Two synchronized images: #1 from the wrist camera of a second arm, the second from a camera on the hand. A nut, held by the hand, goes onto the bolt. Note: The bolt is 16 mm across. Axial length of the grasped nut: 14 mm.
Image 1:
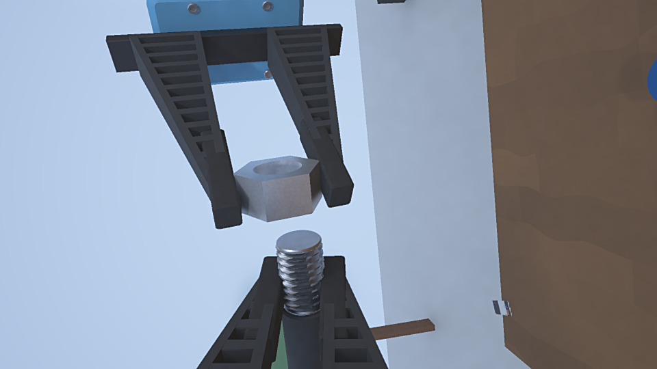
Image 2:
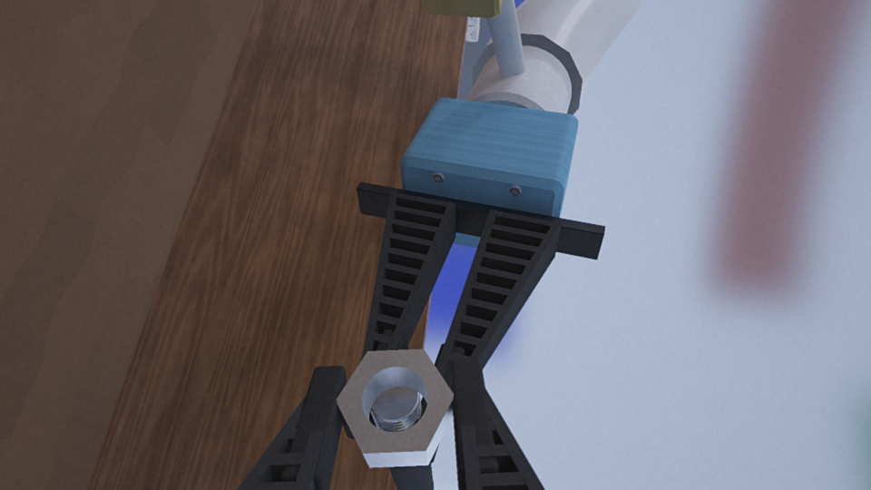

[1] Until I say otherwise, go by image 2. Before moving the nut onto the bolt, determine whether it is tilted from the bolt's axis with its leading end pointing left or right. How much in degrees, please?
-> 0 deg
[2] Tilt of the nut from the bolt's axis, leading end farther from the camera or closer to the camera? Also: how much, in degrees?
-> 0 deg
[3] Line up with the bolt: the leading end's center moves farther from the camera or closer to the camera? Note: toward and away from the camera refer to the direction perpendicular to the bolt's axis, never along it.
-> Farther
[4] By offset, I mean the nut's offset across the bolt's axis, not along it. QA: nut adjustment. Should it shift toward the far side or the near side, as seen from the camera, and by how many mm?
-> Far side, 10 mm
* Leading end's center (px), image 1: (281, 204)
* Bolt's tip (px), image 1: (298, 239)
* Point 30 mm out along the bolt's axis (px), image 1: (289, 152)
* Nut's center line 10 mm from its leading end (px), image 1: (278, 177)
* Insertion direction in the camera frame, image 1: [0.07, 0.95, 0.31]
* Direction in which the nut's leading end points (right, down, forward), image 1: [0.07, 0.95, 0.31]
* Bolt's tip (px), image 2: (393, 395)
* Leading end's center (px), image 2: (399, 415)
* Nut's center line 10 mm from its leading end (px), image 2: (396, 403)
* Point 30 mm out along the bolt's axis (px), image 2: (382, 352)
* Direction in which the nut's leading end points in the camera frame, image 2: [0.02, 0.60, 0.80]
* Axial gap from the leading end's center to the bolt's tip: 10 mm
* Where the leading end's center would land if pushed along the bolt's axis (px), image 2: (402, 426)
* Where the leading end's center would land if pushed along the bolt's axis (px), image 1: (284, 230)
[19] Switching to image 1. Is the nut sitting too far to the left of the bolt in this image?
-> Yes
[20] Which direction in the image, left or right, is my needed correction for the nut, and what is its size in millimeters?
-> Right, 4 mm
